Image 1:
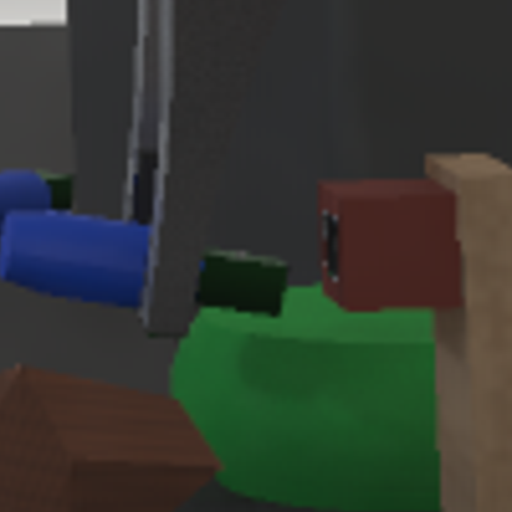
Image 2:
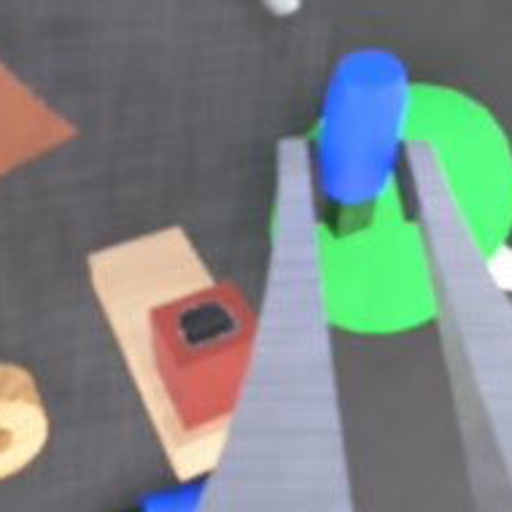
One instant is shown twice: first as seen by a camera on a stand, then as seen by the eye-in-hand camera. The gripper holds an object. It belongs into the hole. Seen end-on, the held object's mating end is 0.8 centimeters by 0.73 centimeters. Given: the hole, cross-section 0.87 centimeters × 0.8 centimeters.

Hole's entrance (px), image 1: (331, 246)
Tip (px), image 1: (280, 288)
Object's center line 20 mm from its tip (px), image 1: (133, 265)
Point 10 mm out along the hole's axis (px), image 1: (252, 249)
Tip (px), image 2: (343, 221)
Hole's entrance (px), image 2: (205, 321)
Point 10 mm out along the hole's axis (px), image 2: (201, 276)
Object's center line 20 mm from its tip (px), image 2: (357, 146)
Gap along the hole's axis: 1 mm
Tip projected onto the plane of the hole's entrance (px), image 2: (343, 224)
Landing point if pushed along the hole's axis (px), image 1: (286, 288)
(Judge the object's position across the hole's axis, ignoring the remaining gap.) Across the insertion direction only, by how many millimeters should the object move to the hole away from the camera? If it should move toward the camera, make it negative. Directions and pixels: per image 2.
-24 mm
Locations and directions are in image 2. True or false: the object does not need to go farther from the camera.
True
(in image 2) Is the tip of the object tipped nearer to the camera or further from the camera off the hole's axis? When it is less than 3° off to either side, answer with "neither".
Further
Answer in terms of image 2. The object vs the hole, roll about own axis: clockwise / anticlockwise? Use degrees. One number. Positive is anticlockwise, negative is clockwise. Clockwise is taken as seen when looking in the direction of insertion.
0.7
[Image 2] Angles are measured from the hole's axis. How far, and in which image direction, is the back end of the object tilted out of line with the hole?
5.3° to the right
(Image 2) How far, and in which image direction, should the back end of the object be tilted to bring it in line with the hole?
5.3° to the left
